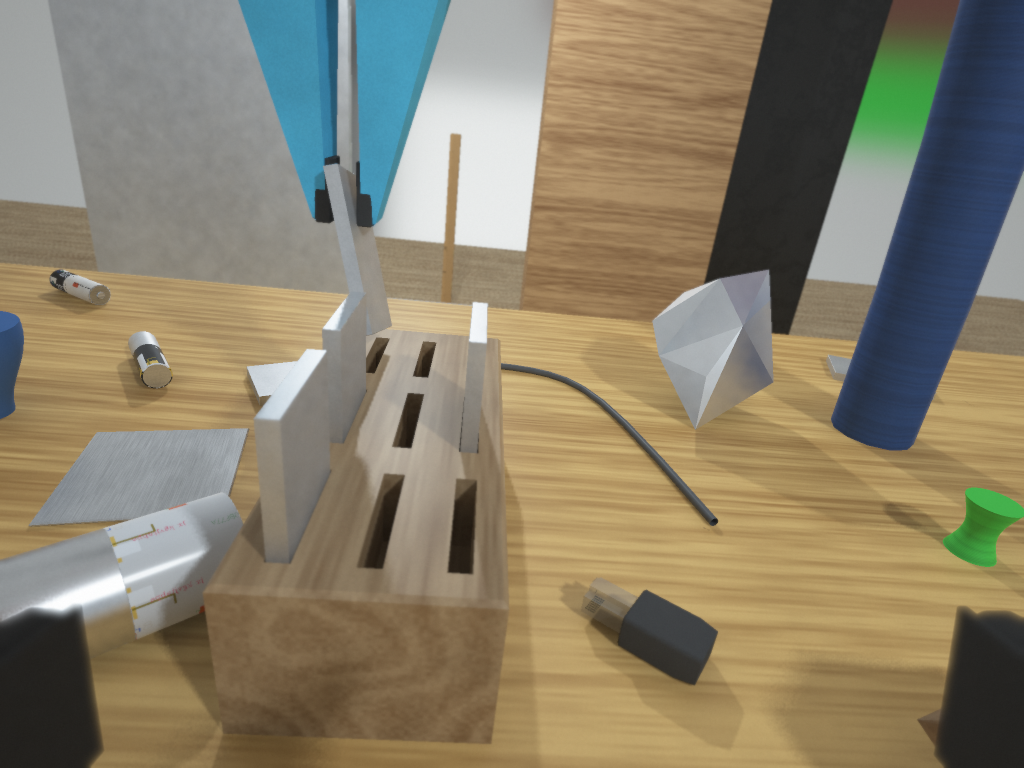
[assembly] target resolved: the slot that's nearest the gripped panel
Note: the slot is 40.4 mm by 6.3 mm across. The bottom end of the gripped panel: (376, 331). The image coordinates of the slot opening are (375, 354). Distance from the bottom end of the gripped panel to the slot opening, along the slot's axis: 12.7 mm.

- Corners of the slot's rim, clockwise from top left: (376, 337), (390, 338), (374, 373), (358, 372)
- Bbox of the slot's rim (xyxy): [358, 337, 390, 373]
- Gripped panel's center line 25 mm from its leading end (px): (364, 270)
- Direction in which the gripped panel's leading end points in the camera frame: [0.16, 0.97, 0.18]
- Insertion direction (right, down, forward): [-0.10, 0.90, 0.41]
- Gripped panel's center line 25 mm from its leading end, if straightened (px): (377, 272)
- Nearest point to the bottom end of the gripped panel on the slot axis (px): (375, 326)
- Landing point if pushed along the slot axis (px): (376, 359)

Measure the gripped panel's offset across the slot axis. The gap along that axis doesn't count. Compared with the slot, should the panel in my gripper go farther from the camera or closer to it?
It should go farther from the camera.

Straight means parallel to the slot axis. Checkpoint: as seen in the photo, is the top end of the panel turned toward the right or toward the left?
left

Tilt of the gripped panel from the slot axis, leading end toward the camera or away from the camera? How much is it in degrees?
17 deg toward

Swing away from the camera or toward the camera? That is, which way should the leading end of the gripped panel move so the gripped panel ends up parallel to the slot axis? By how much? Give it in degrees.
17 deg away

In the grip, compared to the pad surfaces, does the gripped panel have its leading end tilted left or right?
Right
